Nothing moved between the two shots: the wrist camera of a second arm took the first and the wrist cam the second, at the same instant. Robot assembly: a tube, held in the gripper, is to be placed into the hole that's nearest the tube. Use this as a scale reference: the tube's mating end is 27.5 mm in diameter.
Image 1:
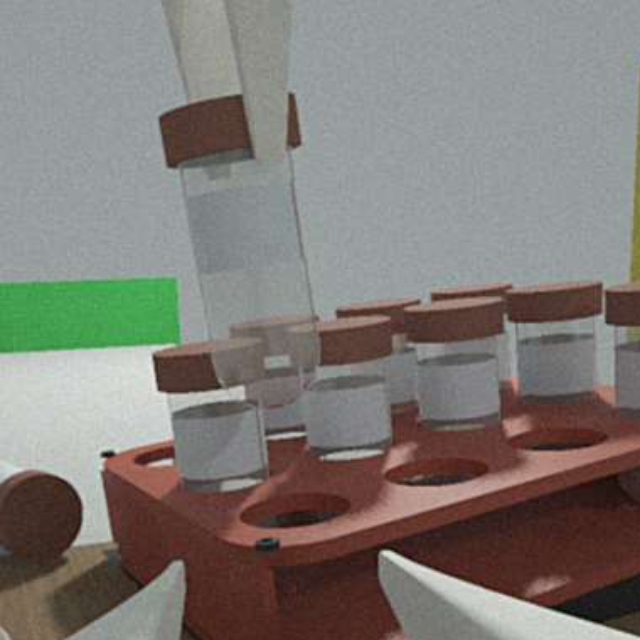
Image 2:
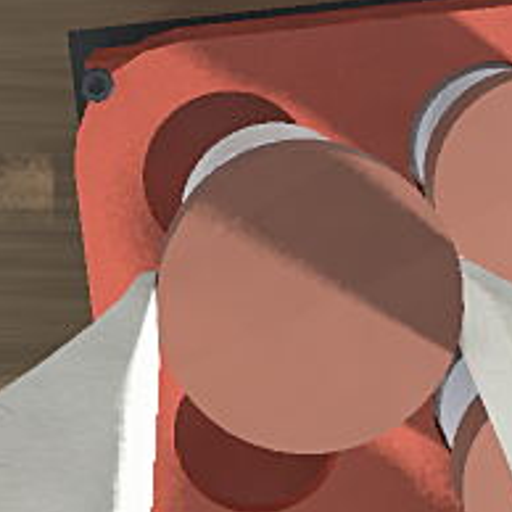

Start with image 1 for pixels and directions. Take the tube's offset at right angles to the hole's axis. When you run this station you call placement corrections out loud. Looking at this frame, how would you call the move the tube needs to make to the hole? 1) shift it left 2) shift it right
2
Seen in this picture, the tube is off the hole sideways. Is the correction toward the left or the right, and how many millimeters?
Toward the right, 2 mm
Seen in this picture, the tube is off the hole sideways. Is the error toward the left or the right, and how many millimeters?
Toward the left, 2 mm
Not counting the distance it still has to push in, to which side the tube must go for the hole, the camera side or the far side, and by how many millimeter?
To the camera side, 5 mm.
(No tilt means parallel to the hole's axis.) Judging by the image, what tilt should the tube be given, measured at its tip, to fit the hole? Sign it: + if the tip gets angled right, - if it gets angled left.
-2°
